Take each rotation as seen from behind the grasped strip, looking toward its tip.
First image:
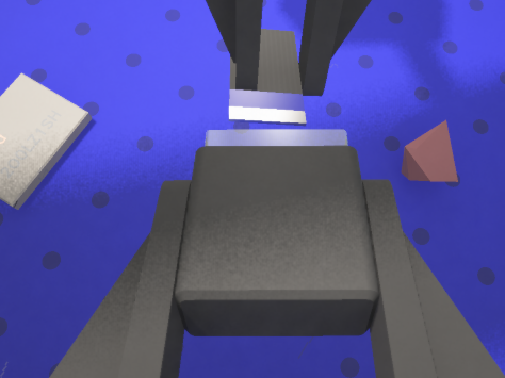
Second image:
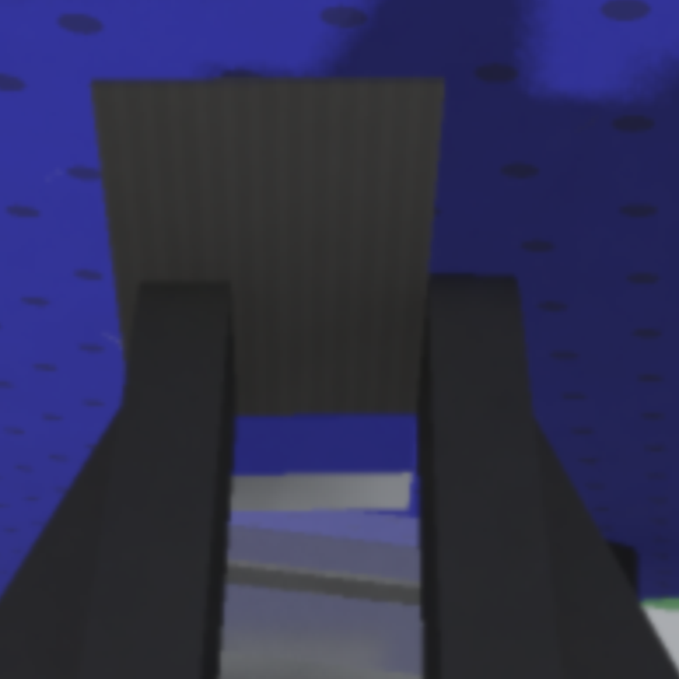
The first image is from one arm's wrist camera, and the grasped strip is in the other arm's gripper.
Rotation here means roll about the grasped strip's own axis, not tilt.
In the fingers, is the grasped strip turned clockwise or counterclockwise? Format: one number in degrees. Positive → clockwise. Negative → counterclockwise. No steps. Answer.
-2
